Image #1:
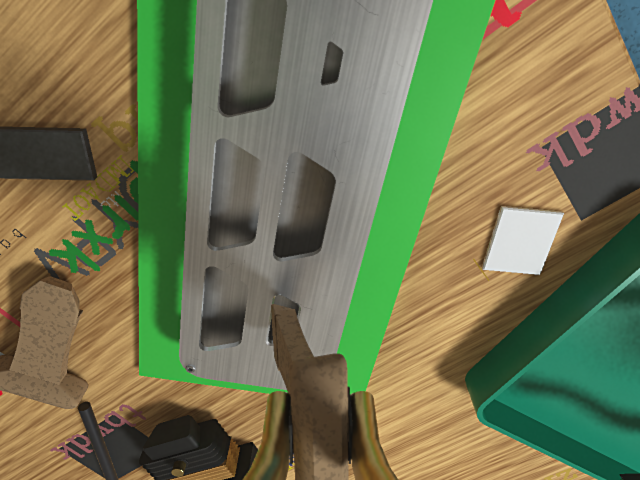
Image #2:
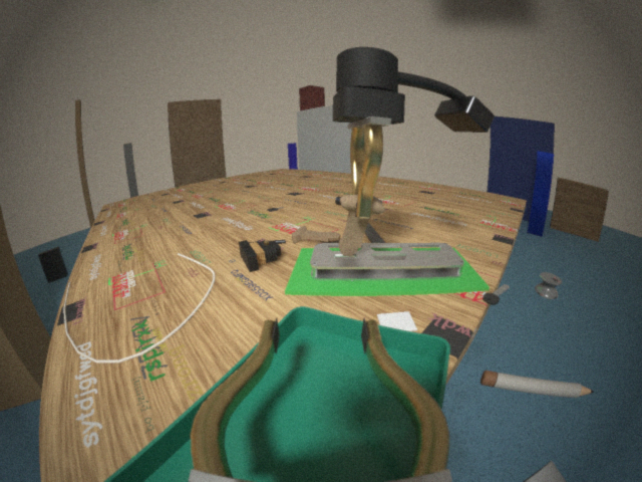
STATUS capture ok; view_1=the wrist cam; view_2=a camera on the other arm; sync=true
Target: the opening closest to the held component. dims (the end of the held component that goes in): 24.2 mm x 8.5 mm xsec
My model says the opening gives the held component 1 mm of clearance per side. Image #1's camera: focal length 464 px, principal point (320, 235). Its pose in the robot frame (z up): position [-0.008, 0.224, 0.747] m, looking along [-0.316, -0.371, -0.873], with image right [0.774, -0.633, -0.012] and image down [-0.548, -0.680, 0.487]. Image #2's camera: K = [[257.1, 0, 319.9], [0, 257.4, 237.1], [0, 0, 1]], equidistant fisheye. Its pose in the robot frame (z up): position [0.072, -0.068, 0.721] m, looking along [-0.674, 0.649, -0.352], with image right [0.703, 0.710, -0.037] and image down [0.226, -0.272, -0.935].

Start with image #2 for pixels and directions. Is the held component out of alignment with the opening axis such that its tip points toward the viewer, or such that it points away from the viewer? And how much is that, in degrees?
13.4° away

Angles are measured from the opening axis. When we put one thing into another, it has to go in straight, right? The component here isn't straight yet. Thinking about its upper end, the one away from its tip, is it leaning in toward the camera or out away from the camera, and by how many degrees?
In toward the camera, 13.4 degrees.

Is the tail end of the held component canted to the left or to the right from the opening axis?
Right

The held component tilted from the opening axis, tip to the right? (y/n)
No

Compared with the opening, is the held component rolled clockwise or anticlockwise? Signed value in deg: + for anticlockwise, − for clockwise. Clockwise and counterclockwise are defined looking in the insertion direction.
+10.6

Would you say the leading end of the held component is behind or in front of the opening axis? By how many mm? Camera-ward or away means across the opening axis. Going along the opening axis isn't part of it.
2 mm behind

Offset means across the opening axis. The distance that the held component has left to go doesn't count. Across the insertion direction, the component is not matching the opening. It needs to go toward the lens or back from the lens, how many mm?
Toward the lens, 2 mm.
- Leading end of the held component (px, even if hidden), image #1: (279, 320)
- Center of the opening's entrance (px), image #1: (283, 322)
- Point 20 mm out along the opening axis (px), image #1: (279, 356)
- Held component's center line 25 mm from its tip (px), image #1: (291, 352)
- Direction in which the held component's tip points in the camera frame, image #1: [-0.25, -0.29, 0.92]
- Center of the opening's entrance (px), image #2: (345, 256)
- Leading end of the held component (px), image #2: (347, 254)
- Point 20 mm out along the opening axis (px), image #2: (345, 240)
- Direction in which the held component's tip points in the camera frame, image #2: [-0.18, 0.80, 0.57]
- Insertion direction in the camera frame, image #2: [0.04, 0.94, 0.35]
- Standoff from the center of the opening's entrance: 2 mm
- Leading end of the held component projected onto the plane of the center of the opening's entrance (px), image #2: (347, 256)
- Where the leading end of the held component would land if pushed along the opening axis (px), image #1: (279, 317)

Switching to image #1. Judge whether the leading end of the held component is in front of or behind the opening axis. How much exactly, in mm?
2 mm in front

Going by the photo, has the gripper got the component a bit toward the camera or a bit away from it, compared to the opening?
A bit toward the camera, 2 mm.
